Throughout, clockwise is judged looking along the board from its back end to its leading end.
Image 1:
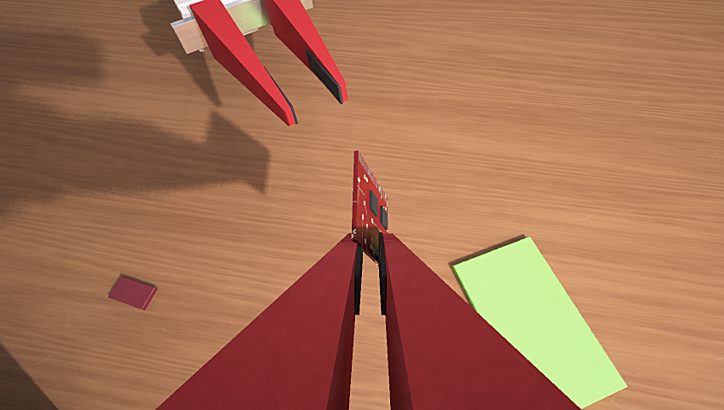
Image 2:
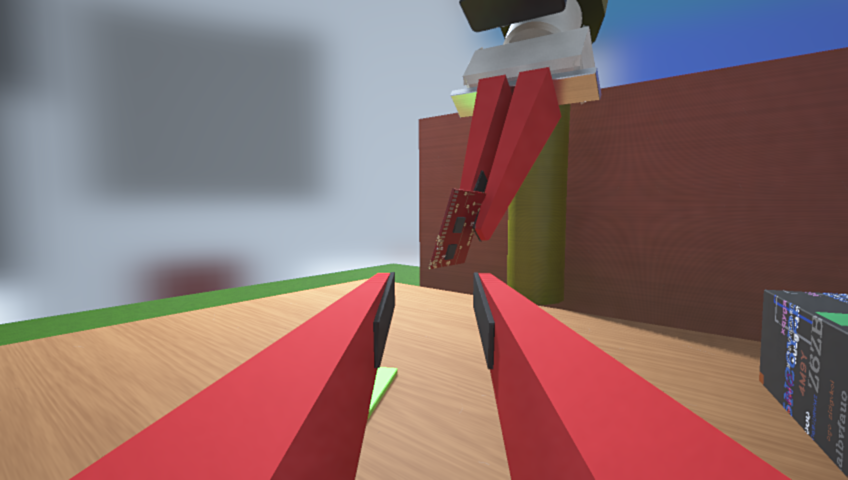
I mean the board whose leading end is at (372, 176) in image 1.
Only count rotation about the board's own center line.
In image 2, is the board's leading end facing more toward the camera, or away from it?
Toward
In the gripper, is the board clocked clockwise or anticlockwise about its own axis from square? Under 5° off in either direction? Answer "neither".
Anticlockwise
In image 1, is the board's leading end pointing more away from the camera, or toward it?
Away
